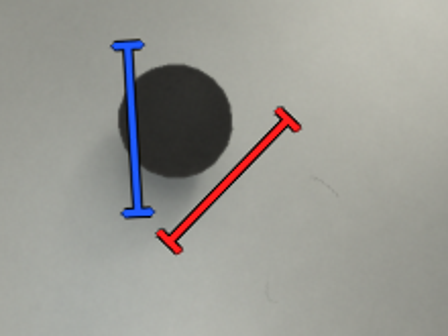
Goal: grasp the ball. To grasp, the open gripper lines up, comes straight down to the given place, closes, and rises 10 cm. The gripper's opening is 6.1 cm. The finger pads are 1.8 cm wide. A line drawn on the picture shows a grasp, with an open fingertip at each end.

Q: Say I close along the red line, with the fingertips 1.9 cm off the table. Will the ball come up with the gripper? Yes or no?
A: No
